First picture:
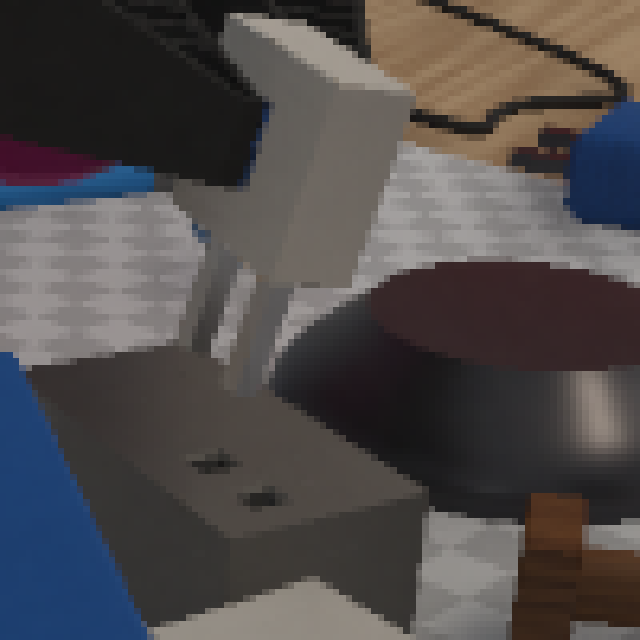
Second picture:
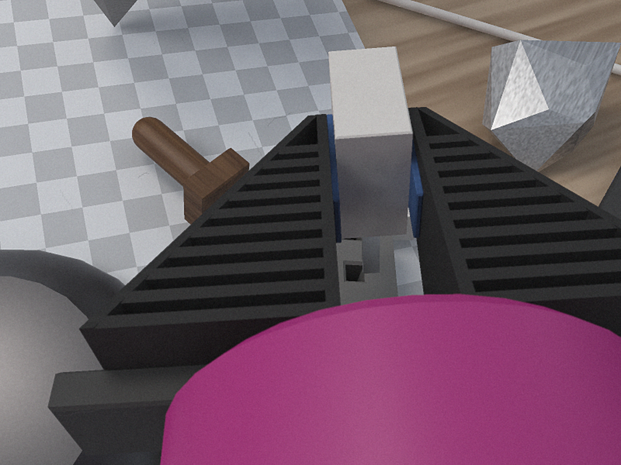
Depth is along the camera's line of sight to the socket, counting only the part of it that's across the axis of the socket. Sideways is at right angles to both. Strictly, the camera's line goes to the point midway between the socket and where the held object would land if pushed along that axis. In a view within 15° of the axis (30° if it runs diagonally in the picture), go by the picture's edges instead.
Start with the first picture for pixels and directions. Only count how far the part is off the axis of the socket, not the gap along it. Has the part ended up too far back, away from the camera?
Yes

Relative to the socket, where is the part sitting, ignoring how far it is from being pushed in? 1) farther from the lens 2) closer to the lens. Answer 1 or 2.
1

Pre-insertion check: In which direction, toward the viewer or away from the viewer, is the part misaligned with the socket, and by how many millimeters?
Away from the viewer, 5.3 mm

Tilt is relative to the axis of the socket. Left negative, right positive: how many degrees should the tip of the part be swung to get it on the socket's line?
14.4°

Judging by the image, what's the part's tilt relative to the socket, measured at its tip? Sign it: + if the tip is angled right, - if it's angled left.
-14.4°

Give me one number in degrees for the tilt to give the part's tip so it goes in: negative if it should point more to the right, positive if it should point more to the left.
-14.4°

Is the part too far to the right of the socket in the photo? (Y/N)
N
